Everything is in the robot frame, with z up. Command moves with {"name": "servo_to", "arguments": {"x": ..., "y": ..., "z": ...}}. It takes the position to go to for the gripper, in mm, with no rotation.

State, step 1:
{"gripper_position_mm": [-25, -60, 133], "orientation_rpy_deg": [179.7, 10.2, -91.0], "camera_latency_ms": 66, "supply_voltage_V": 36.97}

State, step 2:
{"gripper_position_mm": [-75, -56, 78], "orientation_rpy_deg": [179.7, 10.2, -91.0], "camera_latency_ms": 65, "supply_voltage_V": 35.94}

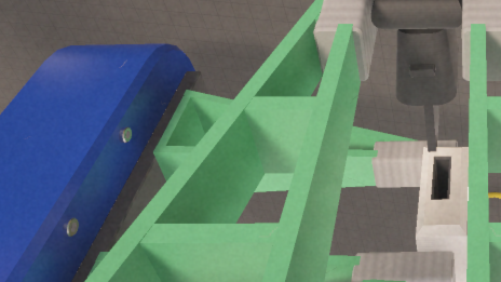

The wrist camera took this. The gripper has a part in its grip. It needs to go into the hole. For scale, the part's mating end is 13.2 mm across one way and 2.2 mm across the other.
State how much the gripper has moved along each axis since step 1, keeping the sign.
[-50, 4, -55]
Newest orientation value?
[179.7, 10.2, -91.0]
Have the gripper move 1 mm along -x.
{"name": "servo_to", "arguments": {"x": -76, "y": -56, "z": 78}}
